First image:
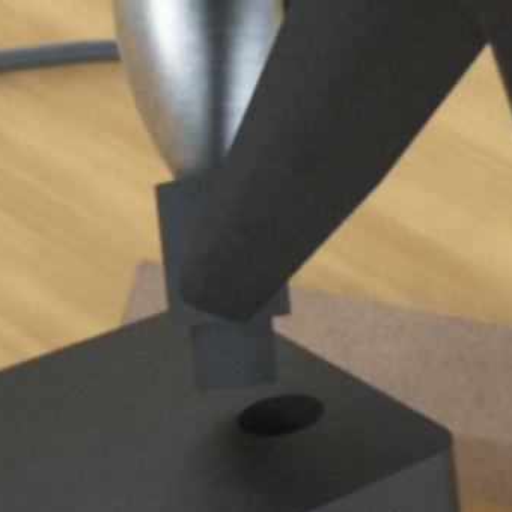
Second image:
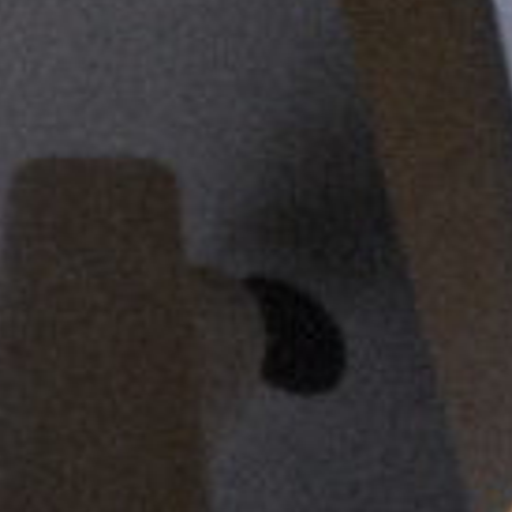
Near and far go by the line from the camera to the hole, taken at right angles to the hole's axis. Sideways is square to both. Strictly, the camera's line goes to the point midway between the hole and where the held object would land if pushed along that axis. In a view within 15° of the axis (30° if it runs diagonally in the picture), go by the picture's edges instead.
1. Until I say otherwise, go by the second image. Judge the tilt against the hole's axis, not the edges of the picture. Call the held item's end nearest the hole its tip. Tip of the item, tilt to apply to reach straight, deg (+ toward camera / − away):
21°
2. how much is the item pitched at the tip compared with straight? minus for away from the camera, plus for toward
-21°
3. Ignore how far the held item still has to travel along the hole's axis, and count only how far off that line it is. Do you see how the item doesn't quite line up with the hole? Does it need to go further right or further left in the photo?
It needs to go further right.
